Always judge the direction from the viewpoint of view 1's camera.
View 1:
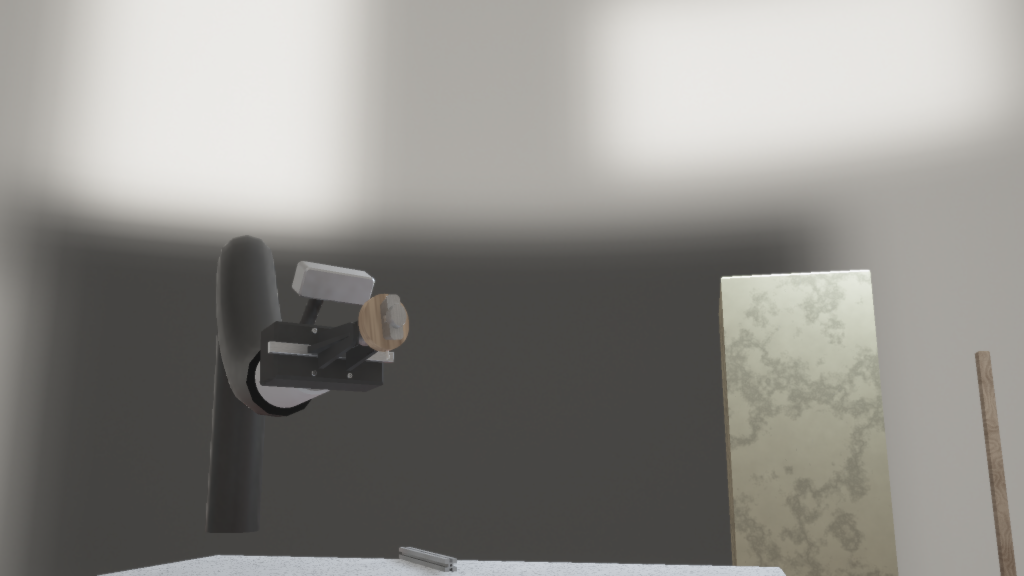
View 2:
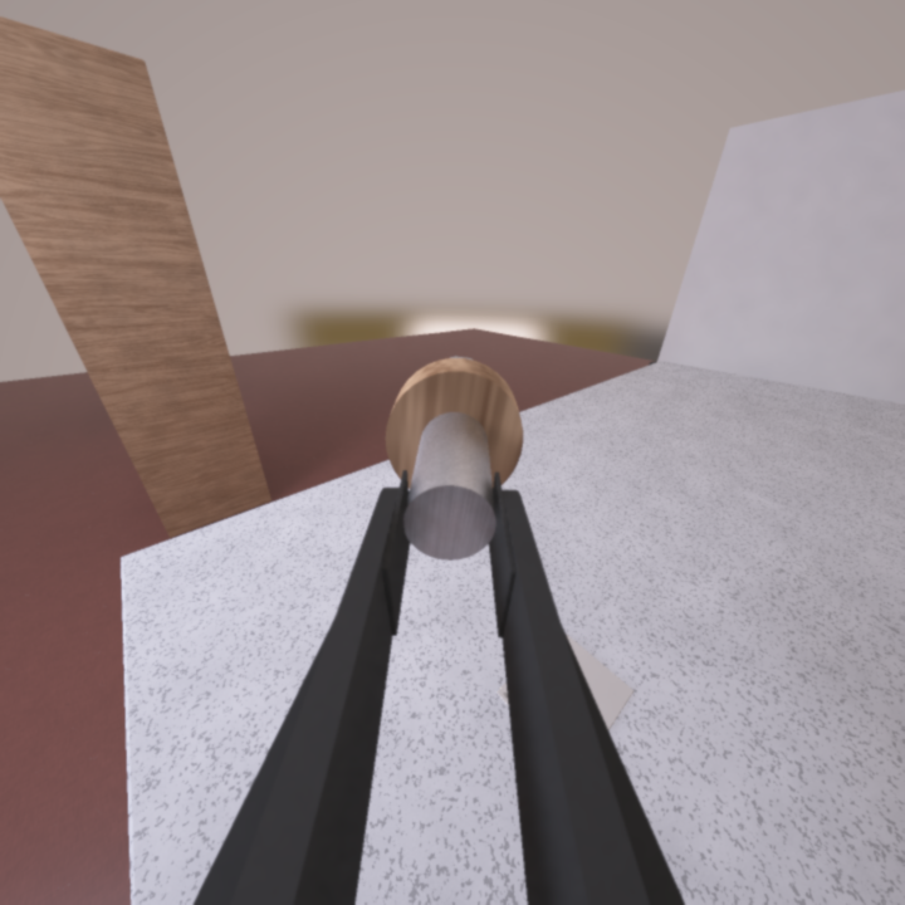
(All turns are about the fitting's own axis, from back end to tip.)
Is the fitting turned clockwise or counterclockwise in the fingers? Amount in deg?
counterclockwise, 5 degrees
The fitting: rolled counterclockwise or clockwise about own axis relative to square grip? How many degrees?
counterclockwise, 5 degrees
